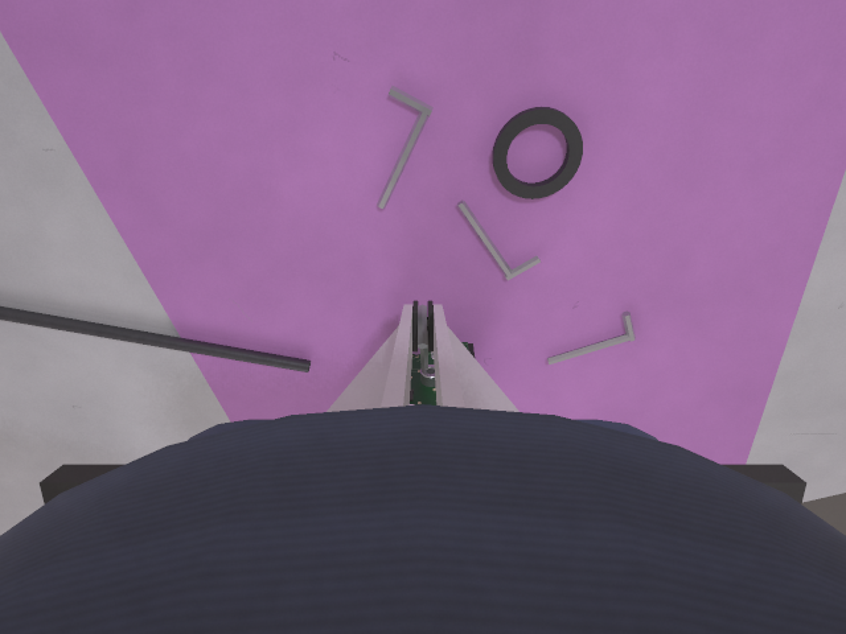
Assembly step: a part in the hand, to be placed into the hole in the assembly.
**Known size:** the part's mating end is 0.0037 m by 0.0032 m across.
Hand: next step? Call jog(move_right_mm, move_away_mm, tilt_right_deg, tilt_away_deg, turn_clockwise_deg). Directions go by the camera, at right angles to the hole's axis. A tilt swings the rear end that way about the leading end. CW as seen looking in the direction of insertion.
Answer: jog(2.5, -1.1, 1, 21, 0)
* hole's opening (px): (430,370)
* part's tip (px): (424,366)
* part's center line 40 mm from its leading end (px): (422,311)
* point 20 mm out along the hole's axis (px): (431,331)
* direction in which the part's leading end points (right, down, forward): [0.02, 0.56, 0.83]
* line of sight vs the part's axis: 28.3°
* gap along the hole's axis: 1 mm
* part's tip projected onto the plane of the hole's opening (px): (424,368)
